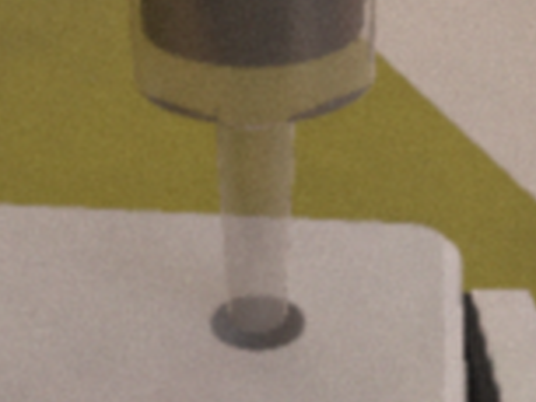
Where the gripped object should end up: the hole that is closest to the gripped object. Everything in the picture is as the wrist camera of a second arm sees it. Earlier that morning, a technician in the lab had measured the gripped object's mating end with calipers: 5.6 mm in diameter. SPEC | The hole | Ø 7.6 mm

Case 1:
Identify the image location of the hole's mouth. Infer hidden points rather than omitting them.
(257, 321)

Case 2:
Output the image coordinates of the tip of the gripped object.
(257, 315)

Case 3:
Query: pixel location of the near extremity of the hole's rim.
(258, 350)

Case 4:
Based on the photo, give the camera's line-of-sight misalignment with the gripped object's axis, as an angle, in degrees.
55 deg

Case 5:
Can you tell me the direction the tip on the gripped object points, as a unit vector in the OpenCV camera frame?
[0.01, 0.81, 0.59]

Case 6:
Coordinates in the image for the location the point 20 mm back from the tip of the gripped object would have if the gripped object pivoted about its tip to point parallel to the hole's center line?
(253, 78)

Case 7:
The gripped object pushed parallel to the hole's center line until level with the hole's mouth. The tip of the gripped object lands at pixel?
(257, 321)

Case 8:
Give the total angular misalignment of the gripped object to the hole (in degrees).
0 deg
